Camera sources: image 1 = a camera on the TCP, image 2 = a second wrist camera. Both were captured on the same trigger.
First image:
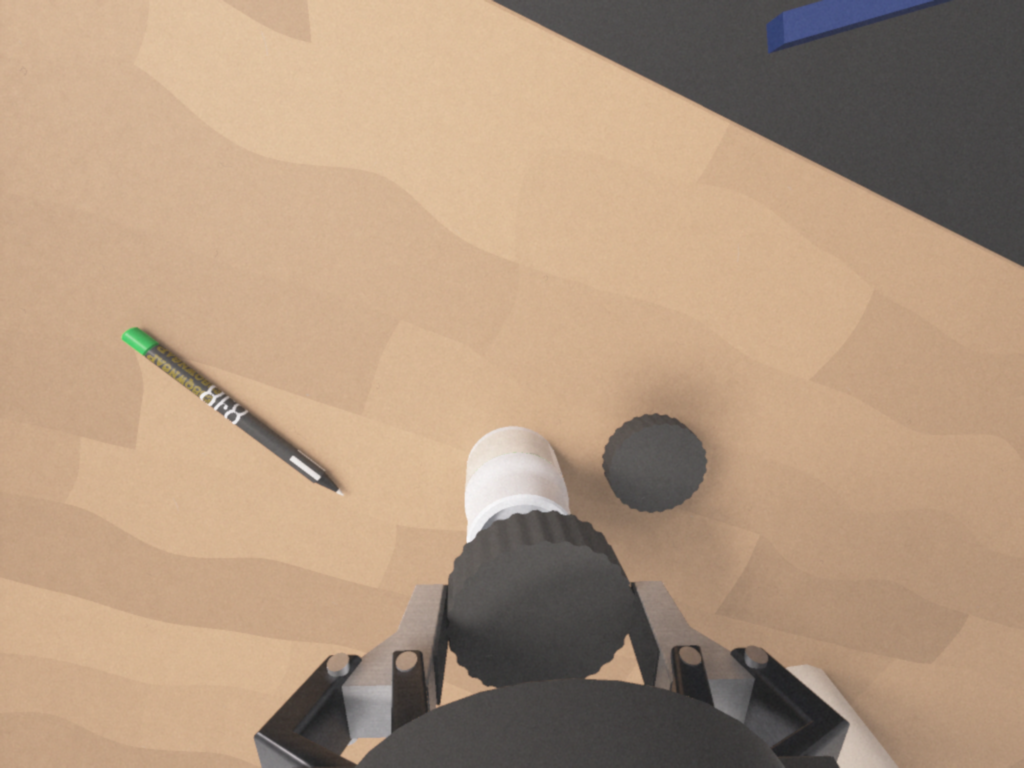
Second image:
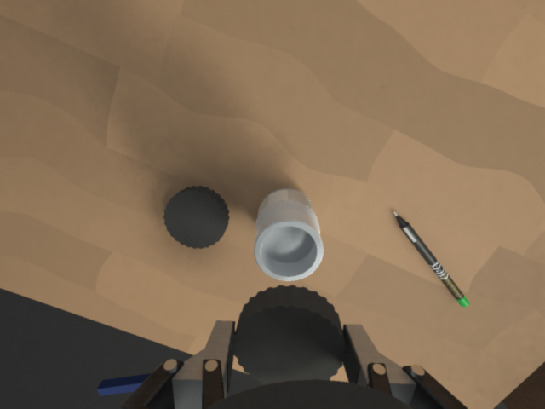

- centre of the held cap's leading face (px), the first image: [534, 584]
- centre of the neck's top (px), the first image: [522, 543]
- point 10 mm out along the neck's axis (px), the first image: [524, 560]
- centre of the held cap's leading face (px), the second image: [289, 327]
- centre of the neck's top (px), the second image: [288, 252]
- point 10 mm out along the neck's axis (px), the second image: [288, 260]
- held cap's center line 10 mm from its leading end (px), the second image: [288, 343]
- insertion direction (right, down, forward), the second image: [0.03, -0.34, 0.94]
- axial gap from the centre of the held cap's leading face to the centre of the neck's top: 42.8 mm
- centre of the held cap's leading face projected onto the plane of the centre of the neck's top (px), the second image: [286, 277]
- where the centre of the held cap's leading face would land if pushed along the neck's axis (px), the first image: [521, 503]
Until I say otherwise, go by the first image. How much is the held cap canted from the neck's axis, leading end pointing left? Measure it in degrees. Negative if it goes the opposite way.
+3
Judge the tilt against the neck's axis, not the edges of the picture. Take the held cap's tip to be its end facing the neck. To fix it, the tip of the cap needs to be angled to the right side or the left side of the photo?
It needs to be angled to the right side.
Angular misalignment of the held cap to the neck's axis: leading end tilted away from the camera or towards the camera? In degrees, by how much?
0°
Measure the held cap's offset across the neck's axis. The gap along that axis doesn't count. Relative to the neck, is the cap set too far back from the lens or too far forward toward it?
Too far forward toward the lens, 18.4 mm.
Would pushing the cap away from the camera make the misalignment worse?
No
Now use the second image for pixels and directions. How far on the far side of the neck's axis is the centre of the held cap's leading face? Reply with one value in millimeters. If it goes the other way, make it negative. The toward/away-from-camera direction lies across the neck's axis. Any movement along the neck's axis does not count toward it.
+18.4
